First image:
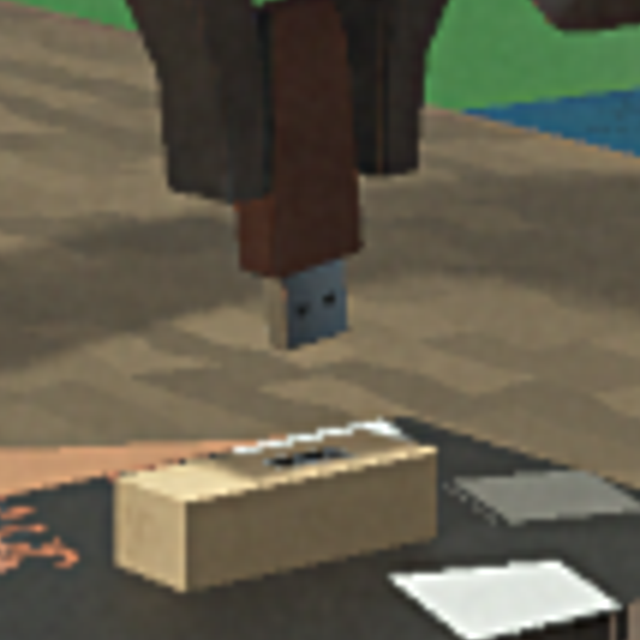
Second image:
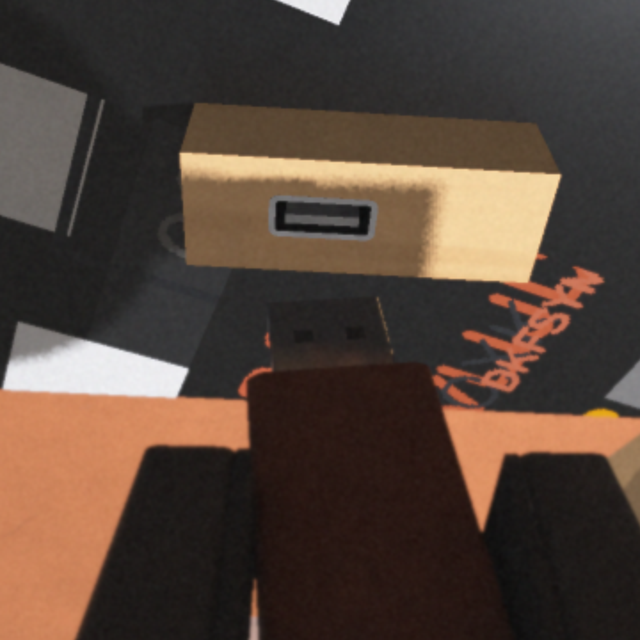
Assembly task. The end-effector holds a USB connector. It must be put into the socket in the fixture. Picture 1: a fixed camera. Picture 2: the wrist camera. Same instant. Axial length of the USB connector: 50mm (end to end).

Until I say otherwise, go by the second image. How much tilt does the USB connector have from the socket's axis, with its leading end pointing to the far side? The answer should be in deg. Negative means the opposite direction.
0
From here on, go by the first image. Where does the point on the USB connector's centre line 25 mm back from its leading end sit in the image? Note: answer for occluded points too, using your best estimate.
x=294, y=175
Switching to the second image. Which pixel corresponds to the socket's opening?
x=322, y=218
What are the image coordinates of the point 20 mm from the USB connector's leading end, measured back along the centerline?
x=349, y=466
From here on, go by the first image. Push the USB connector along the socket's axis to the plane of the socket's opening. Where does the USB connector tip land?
x=308, y=458
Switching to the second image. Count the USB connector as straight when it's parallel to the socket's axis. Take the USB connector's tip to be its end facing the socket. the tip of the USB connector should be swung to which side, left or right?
right
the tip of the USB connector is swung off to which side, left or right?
left
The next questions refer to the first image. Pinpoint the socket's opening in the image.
x=308, y=458
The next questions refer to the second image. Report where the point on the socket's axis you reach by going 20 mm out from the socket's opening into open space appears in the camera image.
x=322, y=325
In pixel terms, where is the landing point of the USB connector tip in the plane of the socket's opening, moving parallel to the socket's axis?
x=322, y=218
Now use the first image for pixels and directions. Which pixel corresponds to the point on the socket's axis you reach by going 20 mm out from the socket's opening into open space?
x=309, y=327
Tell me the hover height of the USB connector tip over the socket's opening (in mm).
18 mm
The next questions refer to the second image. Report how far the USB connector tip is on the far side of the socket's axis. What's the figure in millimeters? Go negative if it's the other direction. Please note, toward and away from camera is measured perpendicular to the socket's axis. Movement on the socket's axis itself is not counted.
0
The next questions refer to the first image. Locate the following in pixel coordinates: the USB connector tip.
x=309, y=339
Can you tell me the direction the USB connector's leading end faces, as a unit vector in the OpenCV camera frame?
[0.13, 0.92, 0.36]
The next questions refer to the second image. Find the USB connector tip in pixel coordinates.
x=322, y=313
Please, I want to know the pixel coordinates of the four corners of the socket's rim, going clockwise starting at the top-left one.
x=275, y=200, x=371, y=205, x=367, y=235, x=274, y=230
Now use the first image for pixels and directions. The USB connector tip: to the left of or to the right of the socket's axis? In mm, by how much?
0 mm
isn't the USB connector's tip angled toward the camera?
no
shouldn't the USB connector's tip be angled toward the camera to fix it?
yes
